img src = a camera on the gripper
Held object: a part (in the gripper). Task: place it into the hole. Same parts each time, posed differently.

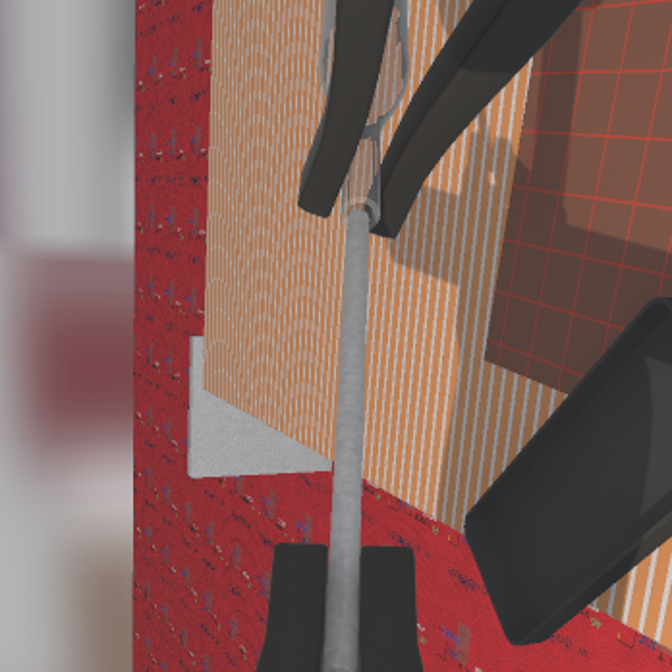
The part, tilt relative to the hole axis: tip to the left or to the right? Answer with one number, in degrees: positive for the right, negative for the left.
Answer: 0.4
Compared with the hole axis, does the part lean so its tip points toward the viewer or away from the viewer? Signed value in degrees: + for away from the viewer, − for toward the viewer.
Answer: -0.3
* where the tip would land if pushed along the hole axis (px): [358, 205]
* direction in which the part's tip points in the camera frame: [0.03, -0.78, 0.62]
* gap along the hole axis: 0.0052 m

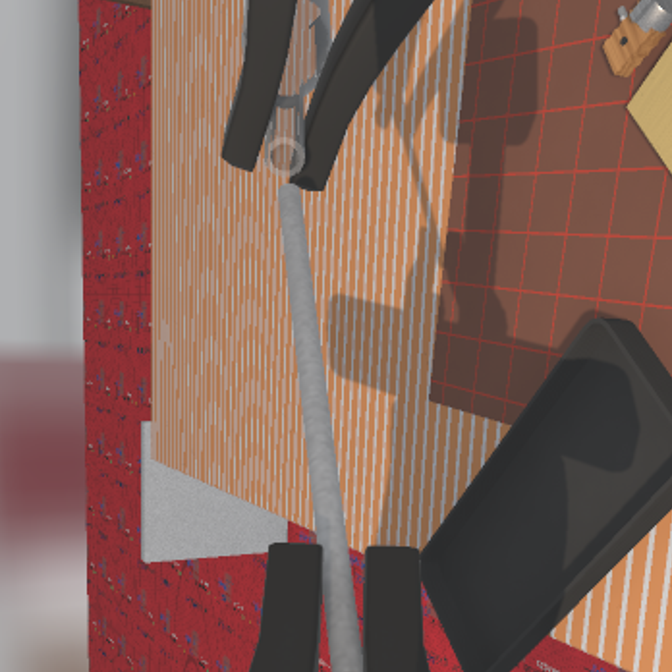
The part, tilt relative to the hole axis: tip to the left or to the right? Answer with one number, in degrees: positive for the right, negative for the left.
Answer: -4.8
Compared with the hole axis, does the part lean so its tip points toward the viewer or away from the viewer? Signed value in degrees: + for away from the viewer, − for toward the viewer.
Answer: -9.3
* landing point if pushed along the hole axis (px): [289, 167]
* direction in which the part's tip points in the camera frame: [-0.11, -0.82, 0.56]
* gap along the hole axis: 0.0113 m

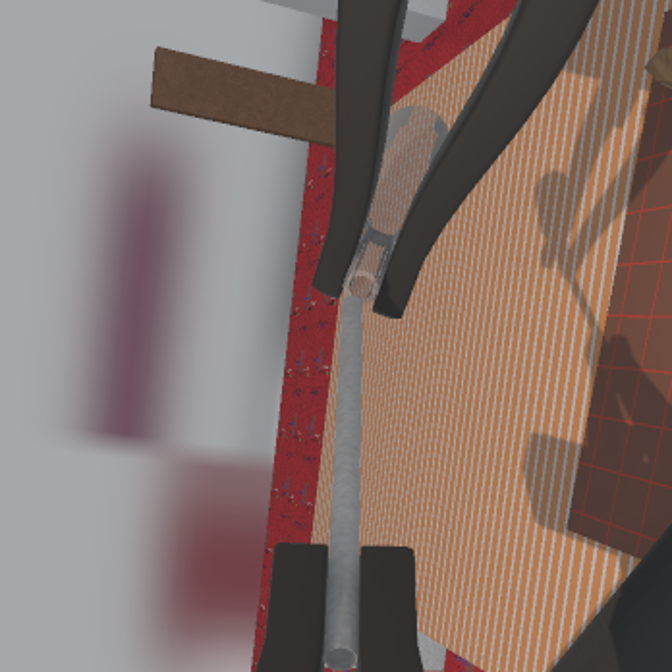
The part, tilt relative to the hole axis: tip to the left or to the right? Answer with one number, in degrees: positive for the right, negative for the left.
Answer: -8.1
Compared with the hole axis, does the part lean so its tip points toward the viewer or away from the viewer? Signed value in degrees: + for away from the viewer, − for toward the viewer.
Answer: 2.8
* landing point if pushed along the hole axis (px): [361, 280]
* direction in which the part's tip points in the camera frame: [0.02, -0.63, 0.78]
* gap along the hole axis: 0.0127 m

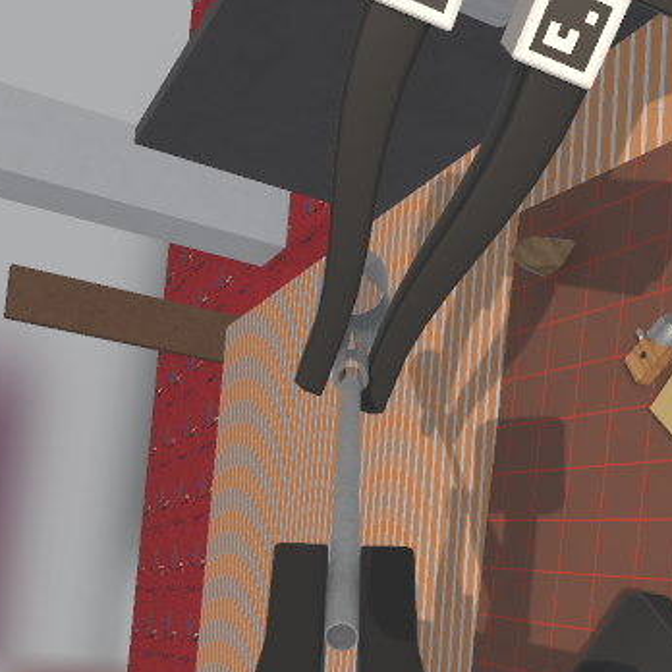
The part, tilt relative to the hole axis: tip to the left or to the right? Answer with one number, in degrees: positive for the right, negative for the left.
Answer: 0.1
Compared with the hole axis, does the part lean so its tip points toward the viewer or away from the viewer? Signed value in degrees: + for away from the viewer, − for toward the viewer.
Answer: 0.2
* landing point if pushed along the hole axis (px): [350, 378]
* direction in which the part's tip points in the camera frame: [0.02, -0.45, 0.89]
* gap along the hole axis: 0.0060 m
